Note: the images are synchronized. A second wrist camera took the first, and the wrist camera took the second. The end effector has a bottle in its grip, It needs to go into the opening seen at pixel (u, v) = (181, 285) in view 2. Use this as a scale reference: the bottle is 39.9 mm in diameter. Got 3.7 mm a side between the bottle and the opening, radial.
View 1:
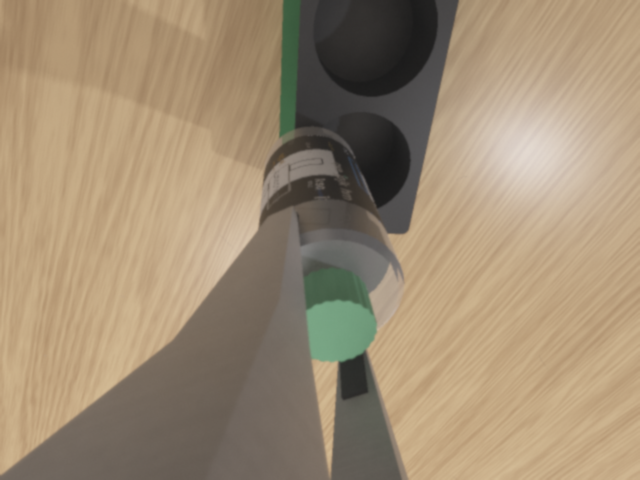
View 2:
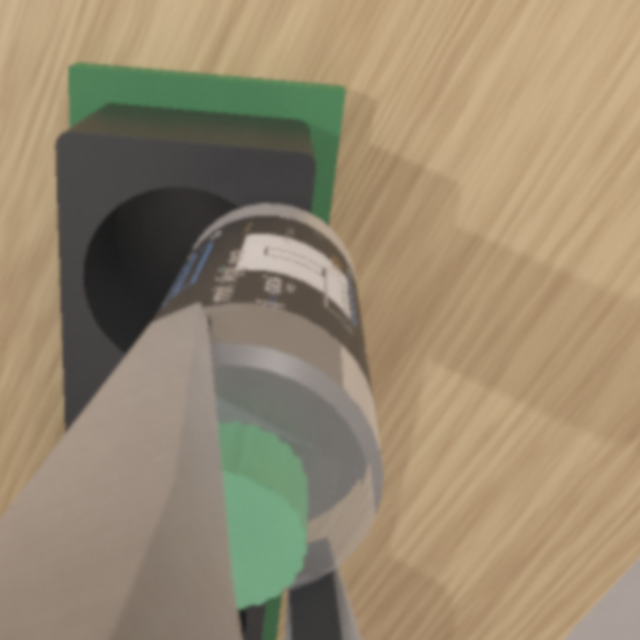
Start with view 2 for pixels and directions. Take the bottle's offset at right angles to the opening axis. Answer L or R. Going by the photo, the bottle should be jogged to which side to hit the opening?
L
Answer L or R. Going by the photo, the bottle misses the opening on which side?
R
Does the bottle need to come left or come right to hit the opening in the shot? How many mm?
Left, 20.7 mm
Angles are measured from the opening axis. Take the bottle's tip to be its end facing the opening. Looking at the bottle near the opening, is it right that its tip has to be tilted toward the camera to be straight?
Yes
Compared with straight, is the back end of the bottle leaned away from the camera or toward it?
Toward the camera
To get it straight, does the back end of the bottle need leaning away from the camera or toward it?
Away from the camera
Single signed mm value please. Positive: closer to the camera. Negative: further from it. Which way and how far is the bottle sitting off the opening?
5.0
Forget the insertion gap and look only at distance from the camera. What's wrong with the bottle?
Too close to the camera.
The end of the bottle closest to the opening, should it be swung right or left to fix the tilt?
It should be swung left.
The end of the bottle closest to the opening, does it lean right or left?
It leans right.
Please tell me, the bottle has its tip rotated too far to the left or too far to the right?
Too far to the right.
